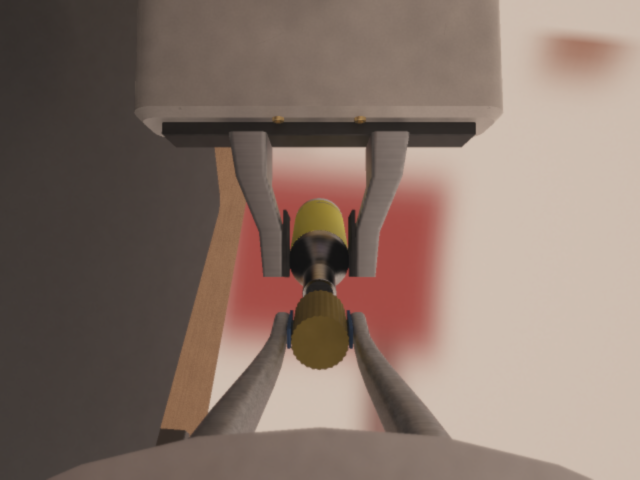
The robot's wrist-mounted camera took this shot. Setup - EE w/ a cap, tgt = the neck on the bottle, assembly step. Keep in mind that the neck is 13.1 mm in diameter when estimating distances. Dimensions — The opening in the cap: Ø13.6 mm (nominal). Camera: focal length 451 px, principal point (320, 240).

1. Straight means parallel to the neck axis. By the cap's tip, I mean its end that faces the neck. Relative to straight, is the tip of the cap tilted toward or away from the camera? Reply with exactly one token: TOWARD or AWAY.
AWAY
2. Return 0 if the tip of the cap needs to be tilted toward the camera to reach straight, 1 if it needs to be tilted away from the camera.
0
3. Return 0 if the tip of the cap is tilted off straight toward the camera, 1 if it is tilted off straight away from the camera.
1
